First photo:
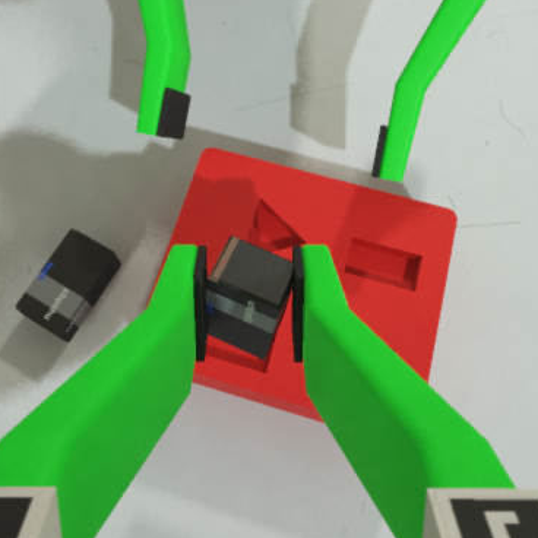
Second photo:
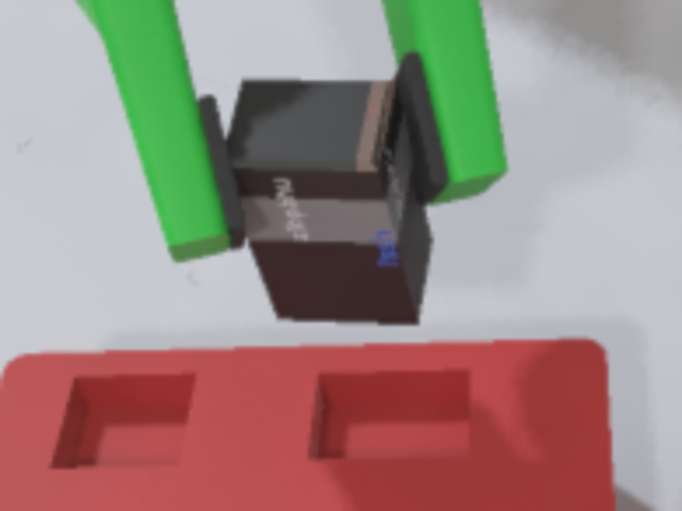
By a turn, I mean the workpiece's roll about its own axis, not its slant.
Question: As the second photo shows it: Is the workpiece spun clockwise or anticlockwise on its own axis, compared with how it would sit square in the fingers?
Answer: clockwise
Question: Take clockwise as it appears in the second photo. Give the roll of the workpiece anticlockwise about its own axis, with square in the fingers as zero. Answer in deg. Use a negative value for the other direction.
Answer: -22.9
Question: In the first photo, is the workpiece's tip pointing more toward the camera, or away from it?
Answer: away
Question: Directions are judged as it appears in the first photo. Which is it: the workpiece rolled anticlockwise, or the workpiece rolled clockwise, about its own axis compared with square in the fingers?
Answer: clockwise
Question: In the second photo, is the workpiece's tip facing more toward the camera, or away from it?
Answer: away
